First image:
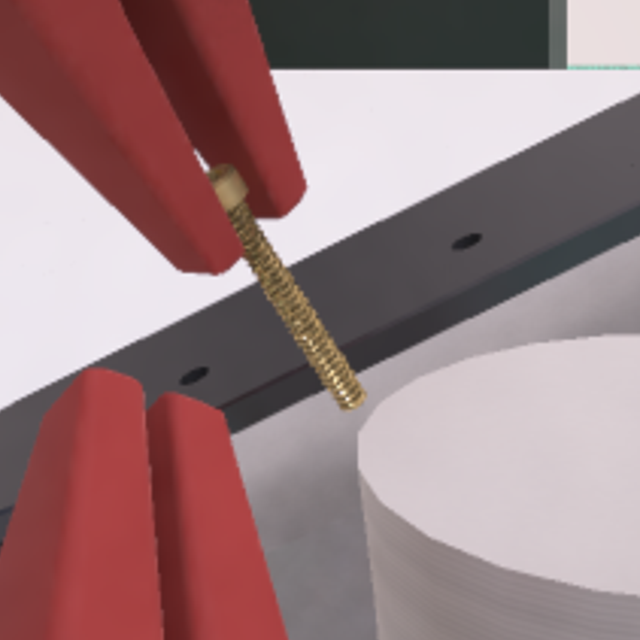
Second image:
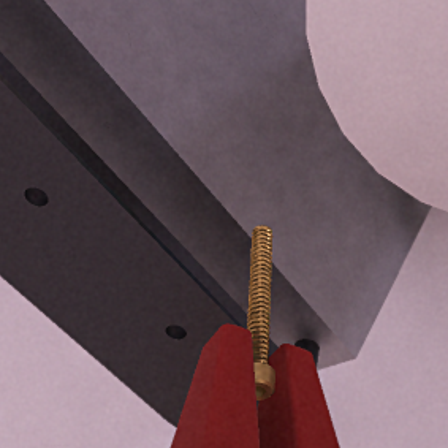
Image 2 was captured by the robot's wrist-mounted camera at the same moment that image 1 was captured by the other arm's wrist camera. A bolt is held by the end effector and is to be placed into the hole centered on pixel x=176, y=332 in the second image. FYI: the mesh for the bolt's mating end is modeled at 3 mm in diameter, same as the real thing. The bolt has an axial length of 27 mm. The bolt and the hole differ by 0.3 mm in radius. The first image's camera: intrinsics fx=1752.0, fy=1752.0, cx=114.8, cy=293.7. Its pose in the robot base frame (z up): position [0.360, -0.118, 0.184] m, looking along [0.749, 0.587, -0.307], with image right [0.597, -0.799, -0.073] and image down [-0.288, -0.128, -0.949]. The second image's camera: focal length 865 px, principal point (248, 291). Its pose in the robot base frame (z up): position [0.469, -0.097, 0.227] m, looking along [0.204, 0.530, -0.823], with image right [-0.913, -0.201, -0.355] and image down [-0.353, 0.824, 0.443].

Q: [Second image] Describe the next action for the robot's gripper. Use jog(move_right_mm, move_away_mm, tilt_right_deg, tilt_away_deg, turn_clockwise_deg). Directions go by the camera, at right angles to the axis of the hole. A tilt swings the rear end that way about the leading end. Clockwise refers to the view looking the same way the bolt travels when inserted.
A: jog(-9.0, 28.3, -7, -2, 0)
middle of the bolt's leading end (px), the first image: (354, 402)
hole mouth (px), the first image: (194, 375)
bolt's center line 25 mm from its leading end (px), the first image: (219, 192)
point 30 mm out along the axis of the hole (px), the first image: (73, 136)
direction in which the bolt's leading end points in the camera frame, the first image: [0.53, 0.77, 0.36]
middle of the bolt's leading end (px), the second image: (262, 231)
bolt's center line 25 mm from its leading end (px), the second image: (256, 379)
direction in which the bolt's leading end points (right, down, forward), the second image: [0.04, -0.77, 0.63]
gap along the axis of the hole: 1.2 mm
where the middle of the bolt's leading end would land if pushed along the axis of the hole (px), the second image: (263, 225)
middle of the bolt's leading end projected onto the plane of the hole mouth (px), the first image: (359, 412)
